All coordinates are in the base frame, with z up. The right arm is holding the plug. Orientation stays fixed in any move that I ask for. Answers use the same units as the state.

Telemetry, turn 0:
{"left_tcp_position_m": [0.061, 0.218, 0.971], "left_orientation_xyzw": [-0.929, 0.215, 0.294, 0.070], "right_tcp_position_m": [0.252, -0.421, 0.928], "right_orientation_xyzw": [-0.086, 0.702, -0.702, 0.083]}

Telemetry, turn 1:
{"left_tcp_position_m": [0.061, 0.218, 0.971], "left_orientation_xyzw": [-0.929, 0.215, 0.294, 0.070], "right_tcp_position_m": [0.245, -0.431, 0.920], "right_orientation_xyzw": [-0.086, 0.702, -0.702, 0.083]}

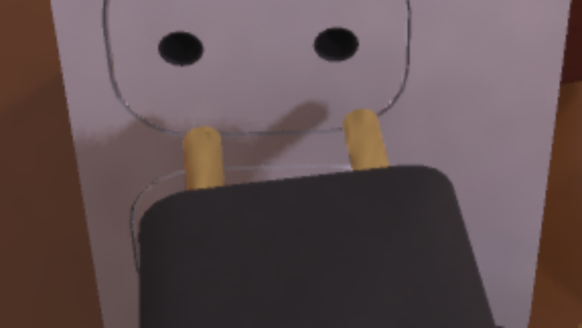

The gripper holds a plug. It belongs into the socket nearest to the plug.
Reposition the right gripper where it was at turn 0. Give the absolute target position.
[0.252, -0.421, 0.928]
